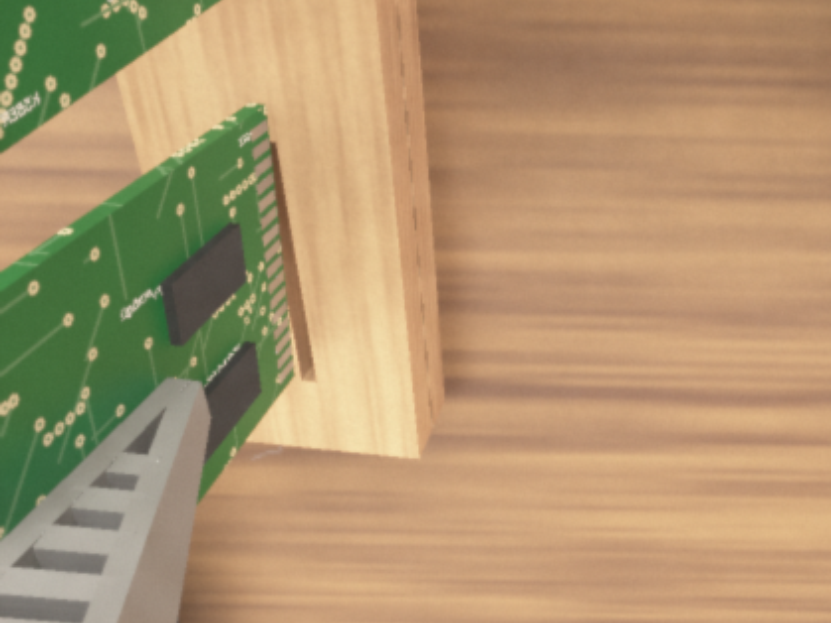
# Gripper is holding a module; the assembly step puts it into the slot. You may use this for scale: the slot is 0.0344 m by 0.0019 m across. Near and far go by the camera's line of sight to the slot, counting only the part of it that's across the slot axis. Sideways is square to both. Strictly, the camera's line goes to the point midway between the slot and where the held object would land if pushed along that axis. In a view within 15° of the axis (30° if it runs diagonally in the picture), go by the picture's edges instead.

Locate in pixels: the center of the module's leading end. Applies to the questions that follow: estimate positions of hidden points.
(274, 248)
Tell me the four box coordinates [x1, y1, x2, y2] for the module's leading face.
[250, 101, 295, 374]
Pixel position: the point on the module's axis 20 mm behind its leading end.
(178, 346)
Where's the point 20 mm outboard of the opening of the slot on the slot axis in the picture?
(202, 388)
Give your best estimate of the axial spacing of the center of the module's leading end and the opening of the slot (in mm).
2.1
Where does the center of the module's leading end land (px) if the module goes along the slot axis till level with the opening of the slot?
(283, 237)
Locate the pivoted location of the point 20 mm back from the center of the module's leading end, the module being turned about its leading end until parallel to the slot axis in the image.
(180, 365)
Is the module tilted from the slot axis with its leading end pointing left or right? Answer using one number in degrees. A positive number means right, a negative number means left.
3
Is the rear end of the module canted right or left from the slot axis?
Left
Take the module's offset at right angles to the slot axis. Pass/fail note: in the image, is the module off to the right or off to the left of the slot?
Off to the left
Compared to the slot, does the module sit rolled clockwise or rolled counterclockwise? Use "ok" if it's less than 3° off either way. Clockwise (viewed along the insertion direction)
ok
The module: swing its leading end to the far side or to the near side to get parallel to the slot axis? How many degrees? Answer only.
6° to the near side
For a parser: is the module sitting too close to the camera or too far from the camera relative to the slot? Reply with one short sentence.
It is too close to the camera.
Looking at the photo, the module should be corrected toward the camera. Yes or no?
No
